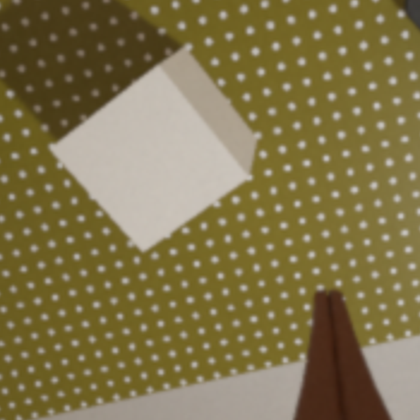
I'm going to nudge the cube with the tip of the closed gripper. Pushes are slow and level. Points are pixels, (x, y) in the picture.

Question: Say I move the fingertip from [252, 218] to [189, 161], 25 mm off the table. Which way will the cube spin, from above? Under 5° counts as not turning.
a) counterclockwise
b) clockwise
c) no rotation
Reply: c
